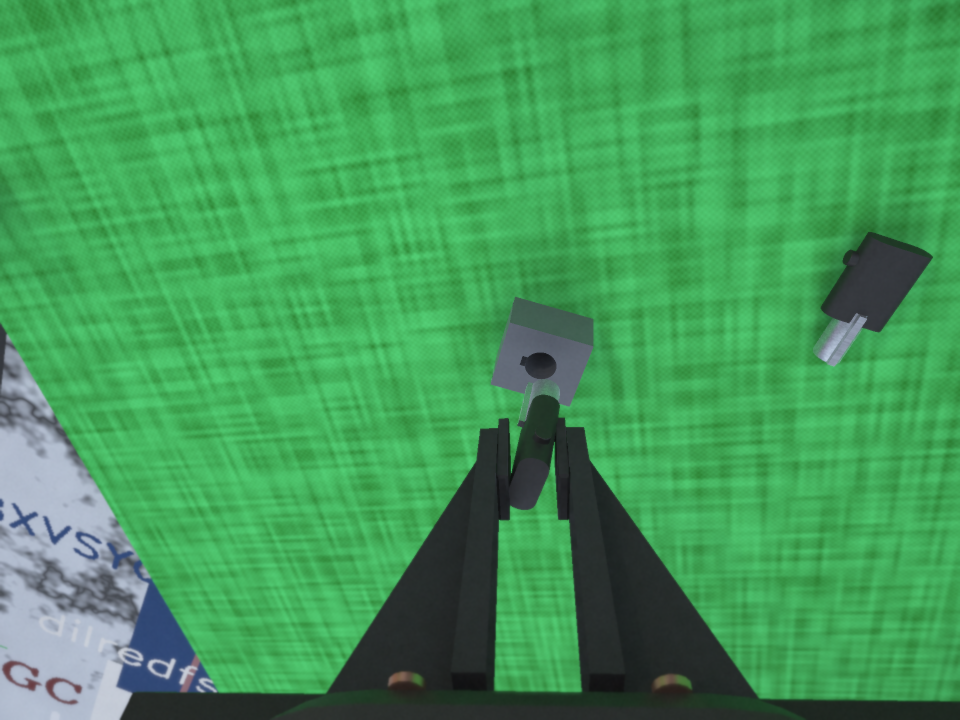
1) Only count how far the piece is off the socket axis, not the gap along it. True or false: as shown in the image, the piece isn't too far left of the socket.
True

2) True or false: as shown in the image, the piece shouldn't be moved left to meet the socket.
False

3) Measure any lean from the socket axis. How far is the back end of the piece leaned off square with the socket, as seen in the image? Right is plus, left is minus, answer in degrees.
-3°

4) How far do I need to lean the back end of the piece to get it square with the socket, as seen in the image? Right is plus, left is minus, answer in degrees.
3°

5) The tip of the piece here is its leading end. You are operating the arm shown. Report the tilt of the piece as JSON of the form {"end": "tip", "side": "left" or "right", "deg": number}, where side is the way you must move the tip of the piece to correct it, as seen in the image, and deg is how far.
{"end": "tip", "side": "left", "deg": 3}

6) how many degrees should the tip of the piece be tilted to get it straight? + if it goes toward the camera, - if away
-4°

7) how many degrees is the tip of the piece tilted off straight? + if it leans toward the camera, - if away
+4°

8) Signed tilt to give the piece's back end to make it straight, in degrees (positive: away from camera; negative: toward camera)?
-4°
